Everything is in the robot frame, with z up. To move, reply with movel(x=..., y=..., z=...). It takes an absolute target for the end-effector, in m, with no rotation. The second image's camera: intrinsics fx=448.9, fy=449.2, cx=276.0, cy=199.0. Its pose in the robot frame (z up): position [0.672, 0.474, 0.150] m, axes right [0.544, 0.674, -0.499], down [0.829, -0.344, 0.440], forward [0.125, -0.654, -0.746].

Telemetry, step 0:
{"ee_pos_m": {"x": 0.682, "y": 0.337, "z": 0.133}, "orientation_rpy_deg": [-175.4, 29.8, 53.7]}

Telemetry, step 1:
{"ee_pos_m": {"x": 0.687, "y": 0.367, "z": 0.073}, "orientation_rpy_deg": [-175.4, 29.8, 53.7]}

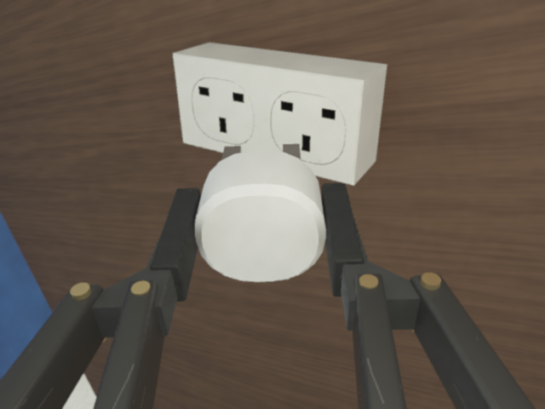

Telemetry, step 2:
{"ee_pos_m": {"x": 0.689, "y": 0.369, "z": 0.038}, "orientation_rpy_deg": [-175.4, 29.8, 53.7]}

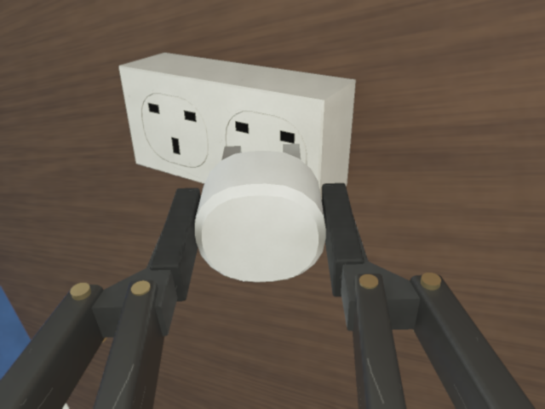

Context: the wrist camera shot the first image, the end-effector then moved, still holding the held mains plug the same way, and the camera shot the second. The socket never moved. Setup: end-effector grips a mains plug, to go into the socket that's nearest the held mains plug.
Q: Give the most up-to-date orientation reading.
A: [-175.4, 29.8, 53.7]
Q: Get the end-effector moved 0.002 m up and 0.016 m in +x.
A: movel(x=0.705, y=0.369, z=0.040)
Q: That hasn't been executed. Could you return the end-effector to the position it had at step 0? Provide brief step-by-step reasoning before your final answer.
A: Now at {"x": 0.689, "y": 0.369, "z": 0.038}
Move by {"x": -0.007, "y": -0.032, "z": 0.095}
x: 0.689 - 0.007 = 0.682
y: 0.369 - 0.032 = 0.337
z: 0.038 + 0.095 = 0.133
Answer: movel(x=0.682, y=0.337, z=0.133)
